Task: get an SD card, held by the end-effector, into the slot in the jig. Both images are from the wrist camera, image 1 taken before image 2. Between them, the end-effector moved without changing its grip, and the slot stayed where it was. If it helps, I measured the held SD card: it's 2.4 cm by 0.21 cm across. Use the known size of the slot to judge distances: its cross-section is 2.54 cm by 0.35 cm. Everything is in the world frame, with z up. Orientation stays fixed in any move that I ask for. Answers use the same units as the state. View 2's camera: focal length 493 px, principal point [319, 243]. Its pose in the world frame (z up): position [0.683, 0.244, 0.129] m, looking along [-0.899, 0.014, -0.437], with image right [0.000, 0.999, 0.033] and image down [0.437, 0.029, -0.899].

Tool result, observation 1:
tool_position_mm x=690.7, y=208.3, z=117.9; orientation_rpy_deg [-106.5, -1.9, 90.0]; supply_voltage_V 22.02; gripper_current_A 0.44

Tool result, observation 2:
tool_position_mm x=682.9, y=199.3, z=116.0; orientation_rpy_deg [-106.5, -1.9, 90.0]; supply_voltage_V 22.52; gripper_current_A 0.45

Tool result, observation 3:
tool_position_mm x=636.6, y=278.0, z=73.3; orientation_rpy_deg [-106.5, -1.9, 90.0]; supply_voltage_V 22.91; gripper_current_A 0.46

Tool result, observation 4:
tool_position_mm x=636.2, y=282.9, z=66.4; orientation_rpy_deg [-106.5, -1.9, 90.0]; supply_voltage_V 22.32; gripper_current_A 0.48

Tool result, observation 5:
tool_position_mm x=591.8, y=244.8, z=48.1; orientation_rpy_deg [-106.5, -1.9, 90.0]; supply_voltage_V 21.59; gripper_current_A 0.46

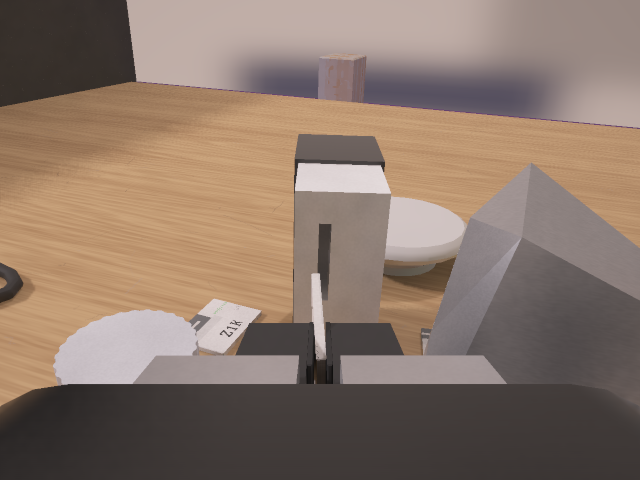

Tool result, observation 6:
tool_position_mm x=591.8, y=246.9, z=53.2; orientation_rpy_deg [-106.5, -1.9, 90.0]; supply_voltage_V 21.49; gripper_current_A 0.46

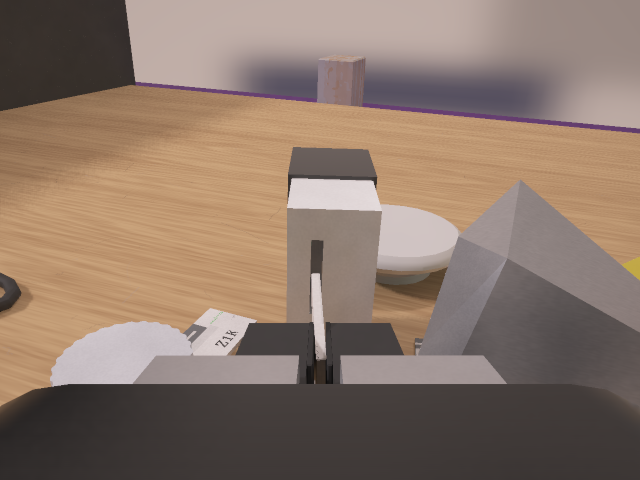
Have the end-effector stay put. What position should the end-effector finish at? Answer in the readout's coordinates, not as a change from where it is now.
x=591.8, y=246.9, z=53.2
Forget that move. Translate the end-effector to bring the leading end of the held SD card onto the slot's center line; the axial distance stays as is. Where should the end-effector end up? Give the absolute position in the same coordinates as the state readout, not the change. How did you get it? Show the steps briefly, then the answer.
Now at x=591.8, y=246.9, z=53.2
Move by x=0.0, y=0.0, z=0.1
x: 591.8 + 0.0 = 591.8
y: 246.9 + 0.0 = 246.9
z: 53.2 + 0.1 = 53.3
=> x=591.8, y=246.9, z=53.3
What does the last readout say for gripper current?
0.46 A
